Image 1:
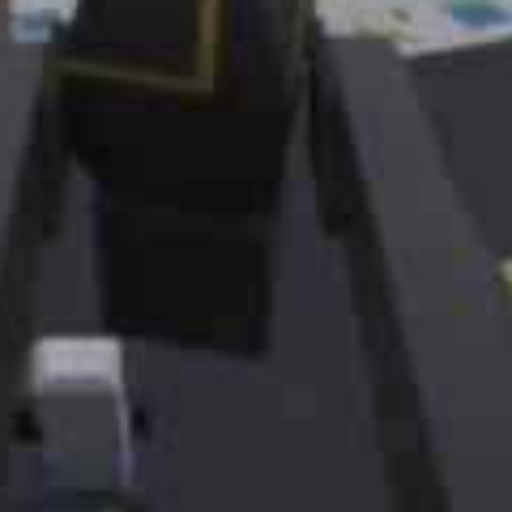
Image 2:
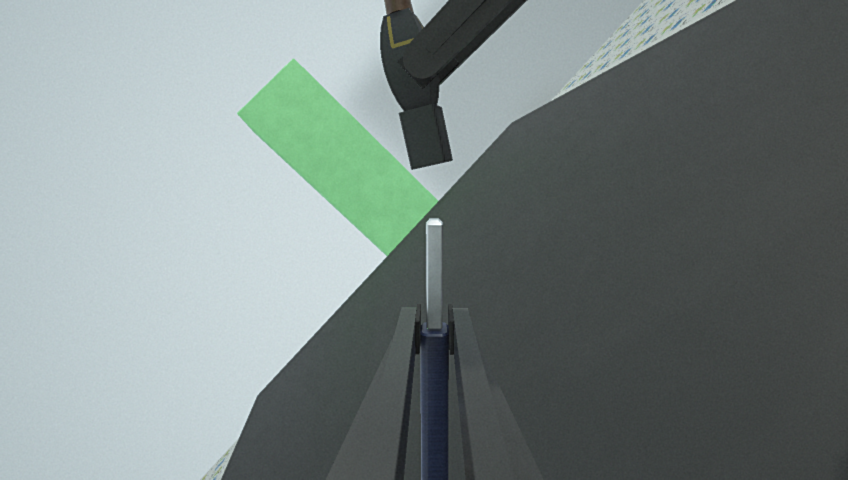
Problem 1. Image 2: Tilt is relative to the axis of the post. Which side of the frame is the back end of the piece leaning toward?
Left
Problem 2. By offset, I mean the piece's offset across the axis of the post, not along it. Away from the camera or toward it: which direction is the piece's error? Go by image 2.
Away from the camera.
